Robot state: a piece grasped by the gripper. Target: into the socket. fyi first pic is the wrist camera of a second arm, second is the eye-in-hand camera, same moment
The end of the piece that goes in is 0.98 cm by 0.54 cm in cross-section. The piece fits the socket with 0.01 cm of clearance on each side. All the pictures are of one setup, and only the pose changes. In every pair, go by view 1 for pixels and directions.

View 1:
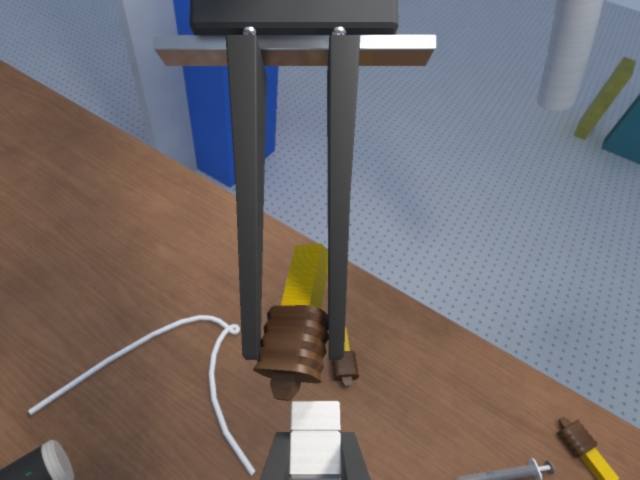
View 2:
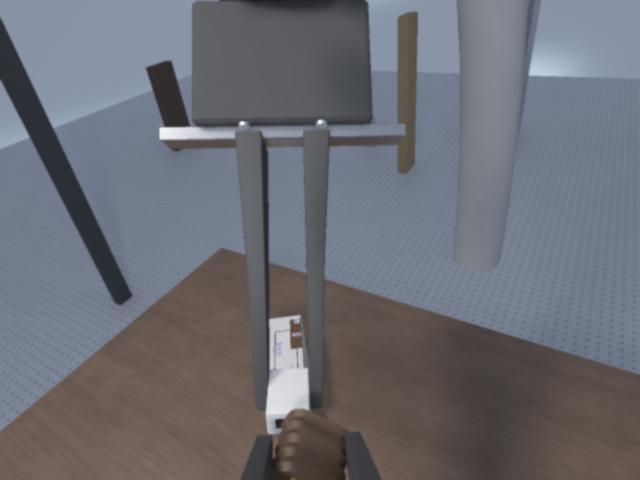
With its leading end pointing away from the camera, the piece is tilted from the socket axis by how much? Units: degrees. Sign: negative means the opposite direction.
+5

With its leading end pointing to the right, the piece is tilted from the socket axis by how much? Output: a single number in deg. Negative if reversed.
-10

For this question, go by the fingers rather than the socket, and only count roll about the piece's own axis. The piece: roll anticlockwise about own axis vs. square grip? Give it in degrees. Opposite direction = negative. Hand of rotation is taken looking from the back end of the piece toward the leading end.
-27

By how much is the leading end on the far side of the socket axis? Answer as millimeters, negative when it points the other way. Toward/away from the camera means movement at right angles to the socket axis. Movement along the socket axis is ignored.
-5.6
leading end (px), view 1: (282, 399)
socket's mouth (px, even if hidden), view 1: (315, 405)
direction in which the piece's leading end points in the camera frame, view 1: [-0.18, 0.85, -0.49]
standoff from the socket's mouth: 0.7 mm

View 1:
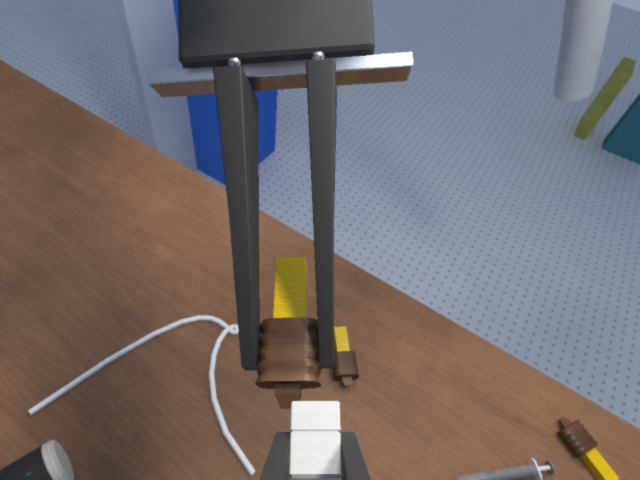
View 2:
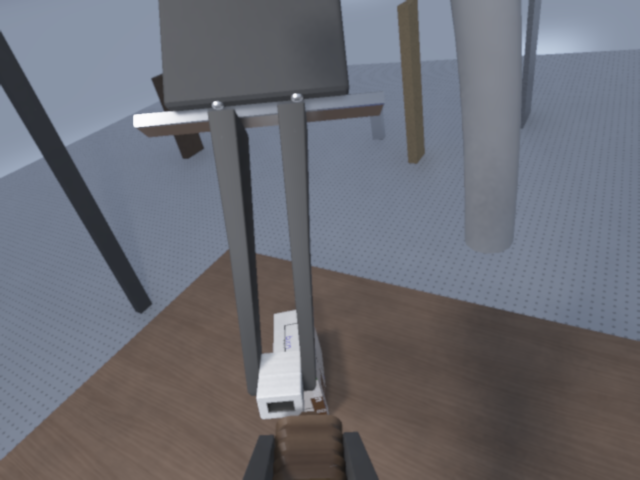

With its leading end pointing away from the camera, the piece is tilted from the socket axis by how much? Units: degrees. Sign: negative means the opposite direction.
+5

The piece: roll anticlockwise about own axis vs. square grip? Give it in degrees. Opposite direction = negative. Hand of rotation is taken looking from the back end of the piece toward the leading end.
0

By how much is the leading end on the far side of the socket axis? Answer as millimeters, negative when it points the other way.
+5.5
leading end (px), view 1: (287, 408)
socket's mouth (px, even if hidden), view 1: (315, 405)
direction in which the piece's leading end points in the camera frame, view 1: [0.00, 0.87, -0.49]
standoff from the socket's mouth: 0.3 mm

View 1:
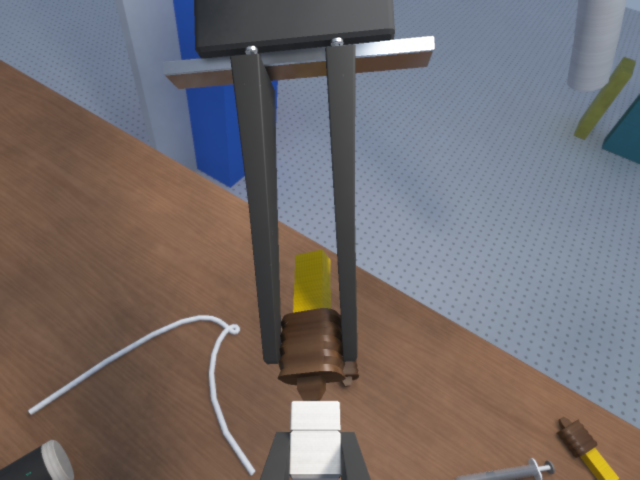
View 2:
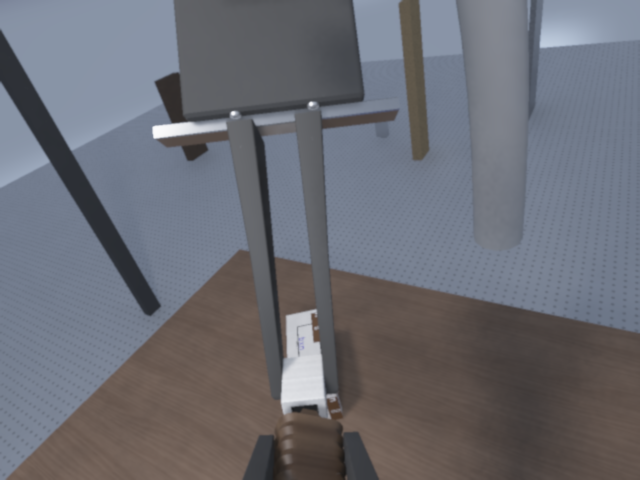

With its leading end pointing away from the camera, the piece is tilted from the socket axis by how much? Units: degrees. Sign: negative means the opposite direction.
+2

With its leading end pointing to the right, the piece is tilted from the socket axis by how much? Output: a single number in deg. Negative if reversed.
0

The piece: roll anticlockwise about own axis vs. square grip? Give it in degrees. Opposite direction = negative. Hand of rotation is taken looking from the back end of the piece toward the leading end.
-17

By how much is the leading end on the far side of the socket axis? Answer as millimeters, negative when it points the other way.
-0.5
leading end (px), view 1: (311, 401)
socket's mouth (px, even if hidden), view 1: (315, 405)
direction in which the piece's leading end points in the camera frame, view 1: [-0.01, 0.84, -0.54]
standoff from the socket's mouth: 1.3 mm

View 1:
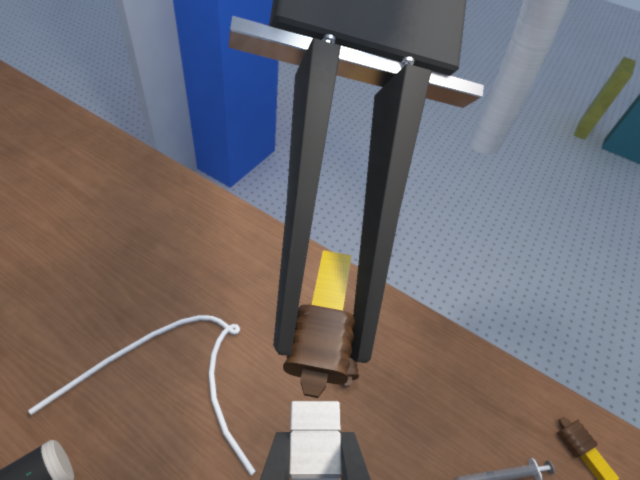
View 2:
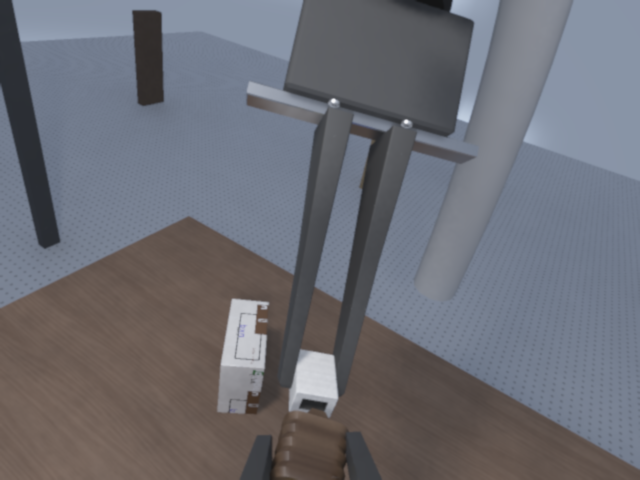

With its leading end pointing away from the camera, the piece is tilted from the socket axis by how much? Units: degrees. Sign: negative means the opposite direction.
-1

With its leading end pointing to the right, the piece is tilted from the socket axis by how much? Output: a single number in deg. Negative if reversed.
-11

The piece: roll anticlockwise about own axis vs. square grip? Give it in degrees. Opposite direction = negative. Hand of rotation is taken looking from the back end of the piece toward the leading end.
-15

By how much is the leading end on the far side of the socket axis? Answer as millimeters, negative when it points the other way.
-0.6
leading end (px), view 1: (311, 395)
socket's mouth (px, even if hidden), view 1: (315, 405)
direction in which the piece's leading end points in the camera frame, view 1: [-0.18, 0.80, -0.57]
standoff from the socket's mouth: 3.3 mm
